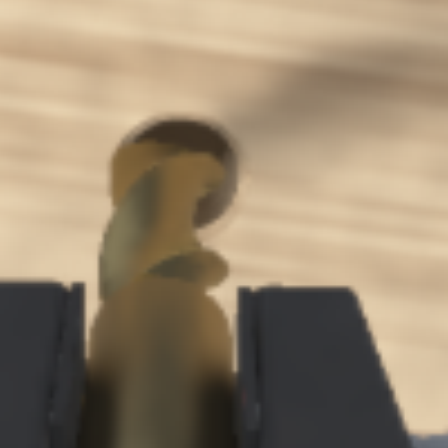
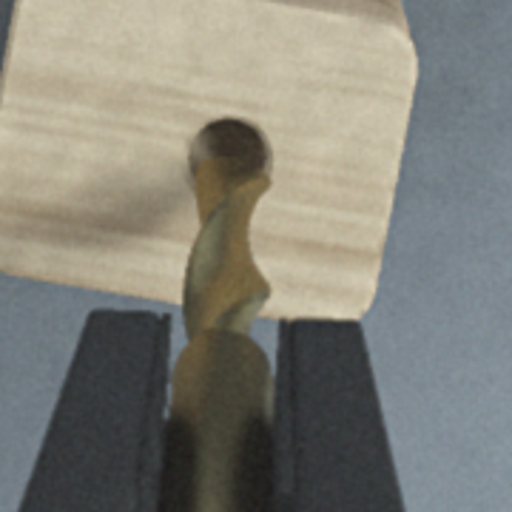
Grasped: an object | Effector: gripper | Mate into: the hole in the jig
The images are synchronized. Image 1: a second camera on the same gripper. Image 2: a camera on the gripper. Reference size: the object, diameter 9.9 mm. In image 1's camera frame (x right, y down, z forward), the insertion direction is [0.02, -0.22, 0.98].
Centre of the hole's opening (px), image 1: [179, 179]
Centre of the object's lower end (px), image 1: [167, 168]
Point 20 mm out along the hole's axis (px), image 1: [177, 253]
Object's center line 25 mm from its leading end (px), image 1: [163, 263]
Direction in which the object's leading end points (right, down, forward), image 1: [0.02, -0.22, 0.98]
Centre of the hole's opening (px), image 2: [227, 160]
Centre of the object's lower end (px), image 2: [234, 175]
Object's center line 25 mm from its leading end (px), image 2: [227, 282]
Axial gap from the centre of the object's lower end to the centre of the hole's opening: 1.3 mm
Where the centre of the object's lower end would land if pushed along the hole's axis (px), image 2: [234, 170]
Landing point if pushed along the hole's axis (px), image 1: [167, 164]

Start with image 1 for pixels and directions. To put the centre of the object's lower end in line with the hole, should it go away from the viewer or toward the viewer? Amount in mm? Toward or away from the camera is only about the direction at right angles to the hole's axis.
1.3 mm away

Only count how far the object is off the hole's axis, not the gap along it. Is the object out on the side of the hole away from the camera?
No

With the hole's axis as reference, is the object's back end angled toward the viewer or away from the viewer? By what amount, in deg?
0°

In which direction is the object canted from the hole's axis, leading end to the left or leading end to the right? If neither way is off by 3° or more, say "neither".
neither

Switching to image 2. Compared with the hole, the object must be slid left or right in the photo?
Left

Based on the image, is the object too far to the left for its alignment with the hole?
No
